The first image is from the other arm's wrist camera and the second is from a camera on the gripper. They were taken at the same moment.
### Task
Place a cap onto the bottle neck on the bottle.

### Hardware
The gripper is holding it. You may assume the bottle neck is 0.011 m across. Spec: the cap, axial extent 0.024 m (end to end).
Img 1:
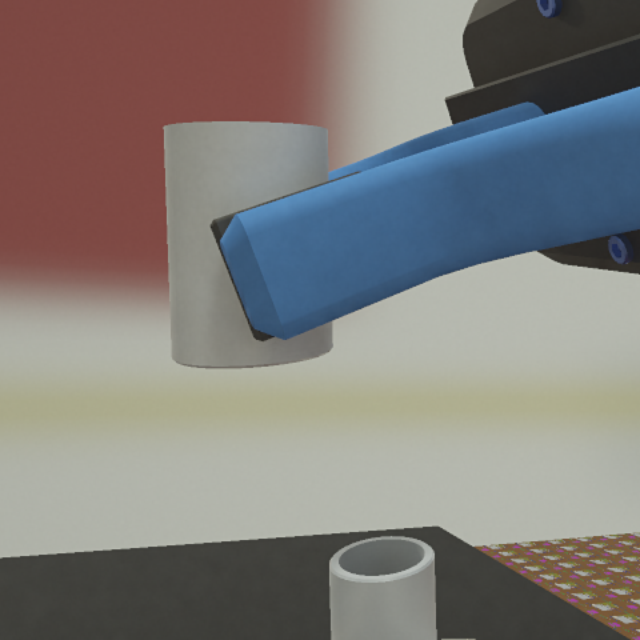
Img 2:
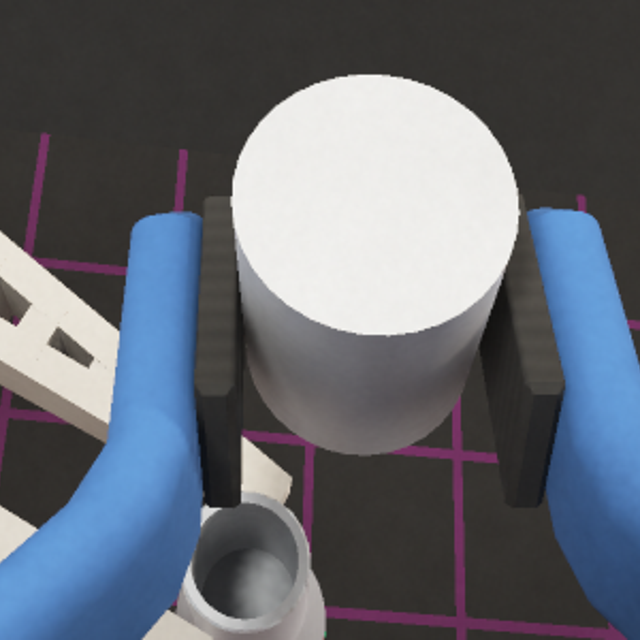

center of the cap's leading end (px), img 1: x=254, y=353
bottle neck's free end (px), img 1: x=382, y=556
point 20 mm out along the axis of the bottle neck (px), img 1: x=377, y=369
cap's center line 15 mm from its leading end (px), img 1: x=250, y=214
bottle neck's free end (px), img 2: x=244, y=559
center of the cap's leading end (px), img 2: x=357, y=341
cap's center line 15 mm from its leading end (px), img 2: x=366, y=259
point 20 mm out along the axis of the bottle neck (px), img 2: x=238, y=501
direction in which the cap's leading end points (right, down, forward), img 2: [0.04, 0.57, 0.82]
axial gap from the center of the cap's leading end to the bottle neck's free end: 21.4 mm
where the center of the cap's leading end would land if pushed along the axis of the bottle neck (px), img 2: x=344, y=426
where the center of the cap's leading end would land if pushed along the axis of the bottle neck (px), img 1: x=261, y=548

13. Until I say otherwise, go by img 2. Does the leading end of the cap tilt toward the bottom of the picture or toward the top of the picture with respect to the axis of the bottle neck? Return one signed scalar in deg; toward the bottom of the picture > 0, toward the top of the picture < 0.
-0.1

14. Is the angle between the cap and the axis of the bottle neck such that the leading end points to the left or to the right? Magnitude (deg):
0.8° right

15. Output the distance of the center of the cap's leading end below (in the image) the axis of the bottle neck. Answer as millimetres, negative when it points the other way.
-10.8

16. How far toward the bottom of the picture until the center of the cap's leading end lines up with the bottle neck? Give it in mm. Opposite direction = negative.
10.8

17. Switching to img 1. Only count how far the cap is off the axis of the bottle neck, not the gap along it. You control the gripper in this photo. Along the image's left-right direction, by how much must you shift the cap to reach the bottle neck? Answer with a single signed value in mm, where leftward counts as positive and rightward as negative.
-12.5 mm

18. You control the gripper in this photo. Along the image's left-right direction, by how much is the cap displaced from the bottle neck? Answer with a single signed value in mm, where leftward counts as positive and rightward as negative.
+12.5 mm
